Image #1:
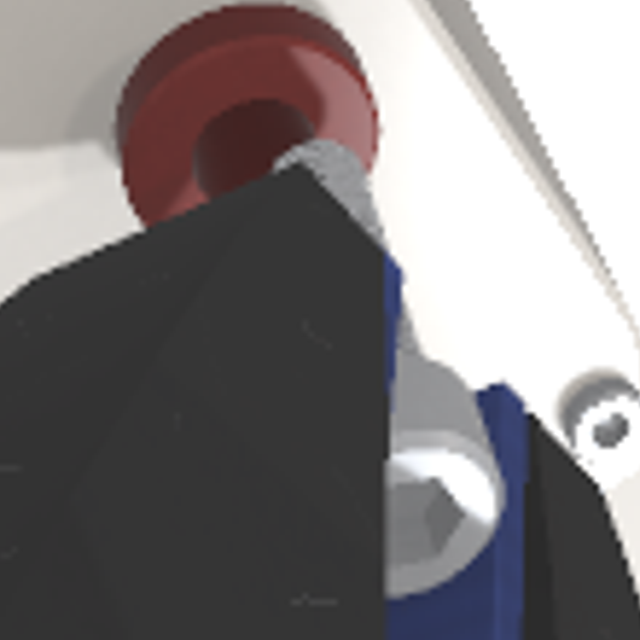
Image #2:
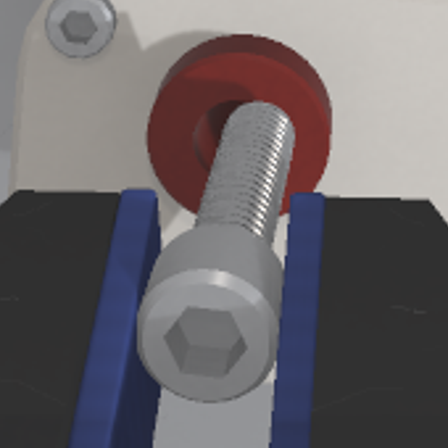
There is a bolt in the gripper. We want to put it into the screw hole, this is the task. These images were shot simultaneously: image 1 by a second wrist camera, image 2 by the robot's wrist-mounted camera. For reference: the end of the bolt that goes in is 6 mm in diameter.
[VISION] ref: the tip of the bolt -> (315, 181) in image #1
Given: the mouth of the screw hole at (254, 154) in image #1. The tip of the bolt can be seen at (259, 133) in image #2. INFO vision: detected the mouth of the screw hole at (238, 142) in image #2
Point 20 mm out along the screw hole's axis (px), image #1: (320, 386)
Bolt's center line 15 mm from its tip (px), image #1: (361, 351)
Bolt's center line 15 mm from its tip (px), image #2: (233, 236)
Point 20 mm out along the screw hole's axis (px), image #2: (208, 278)
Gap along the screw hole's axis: 3.0 mm
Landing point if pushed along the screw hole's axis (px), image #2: (262, 116)
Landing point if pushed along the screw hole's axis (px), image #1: (305, 152)
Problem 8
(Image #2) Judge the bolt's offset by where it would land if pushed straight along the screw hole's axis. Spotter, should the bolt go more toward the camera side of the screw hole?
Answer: No
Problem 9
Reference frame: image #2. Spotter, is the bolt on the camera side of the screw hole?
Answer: Yes
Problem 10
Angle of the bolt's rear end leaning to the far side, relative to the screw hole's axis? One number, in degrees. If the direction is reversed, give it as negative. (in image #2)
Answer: +1
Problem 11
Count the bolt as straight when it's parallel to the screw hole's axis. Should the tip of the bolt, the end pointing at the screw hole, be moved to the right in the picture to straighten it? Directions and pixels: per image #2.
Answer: No
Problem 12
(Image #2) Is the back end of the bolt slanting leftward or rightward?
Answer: It slants leftward.
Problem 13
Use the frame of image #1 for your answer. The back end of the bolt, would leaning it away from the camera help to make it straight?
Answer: Yes
